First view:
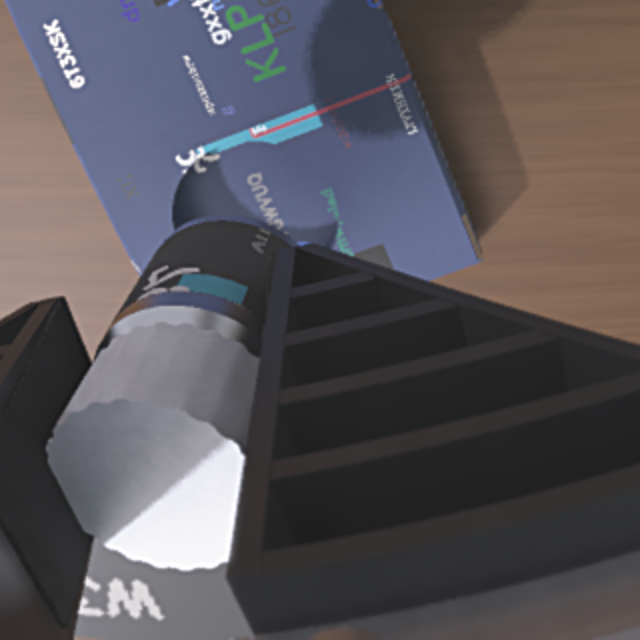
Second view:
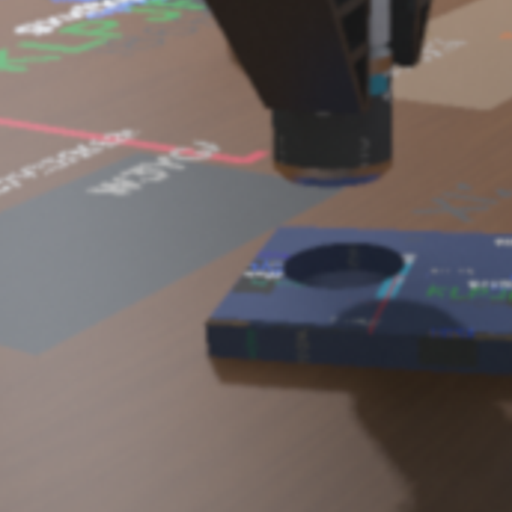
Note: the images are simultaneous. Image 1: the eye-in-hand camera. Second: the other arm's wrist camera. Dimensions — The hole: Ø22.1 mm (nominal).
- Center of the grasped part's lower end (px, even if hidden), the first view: [240, 287]
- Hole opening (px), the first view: [254, 219]
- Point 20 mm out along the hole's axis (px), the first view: [237, 292]
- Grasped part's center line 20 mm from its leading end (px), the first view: [197, 387]
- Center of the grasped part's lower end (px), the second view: [333, 176]
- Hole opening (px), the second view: [343, 265]
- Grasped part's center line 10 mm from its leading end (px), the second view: [332, 119]
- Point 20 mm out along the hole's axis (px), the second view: [337, 157]
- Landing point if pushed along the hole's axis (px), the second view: [337, 263]
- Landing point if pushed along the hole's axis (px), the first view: [253, 229]
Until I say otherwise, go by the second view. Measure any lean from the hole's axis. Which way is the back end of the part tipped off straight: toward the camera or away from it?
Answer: The back end is tipped away from the camera.
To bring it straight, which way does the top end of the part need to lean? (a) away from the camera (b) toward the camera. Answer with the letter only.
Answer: b
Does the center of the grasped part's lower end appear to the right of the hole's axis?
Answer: No
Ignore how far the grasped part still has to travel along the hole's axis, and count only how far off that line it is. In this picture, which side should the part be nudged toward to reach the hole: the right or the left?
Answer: It should be nudged toward the right.
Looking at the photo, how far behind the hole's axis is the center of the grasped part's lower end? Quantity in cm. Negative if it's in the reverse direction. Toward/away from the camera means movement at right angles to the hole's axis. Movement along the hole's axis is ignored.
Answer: 0.10
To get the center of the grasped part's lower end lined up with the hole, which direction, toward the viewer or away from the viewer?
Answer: Toward
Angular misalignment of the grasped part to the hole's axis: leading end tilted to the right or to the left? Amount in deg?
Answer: 2.2° left
